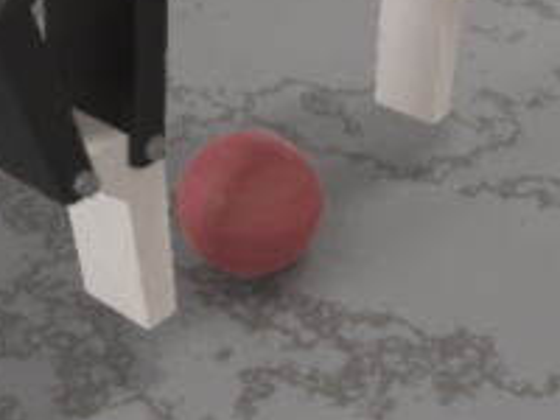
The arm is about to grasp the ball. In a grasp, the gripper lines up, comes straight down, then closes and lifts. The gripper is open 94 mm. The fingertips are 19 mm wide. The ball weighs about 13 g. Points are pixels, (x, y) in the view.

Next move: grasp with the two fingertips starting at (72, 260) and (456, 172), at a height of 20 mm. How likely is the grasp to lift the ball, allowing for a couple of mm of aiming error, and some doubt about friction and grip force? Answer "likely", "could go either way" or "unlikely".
likely
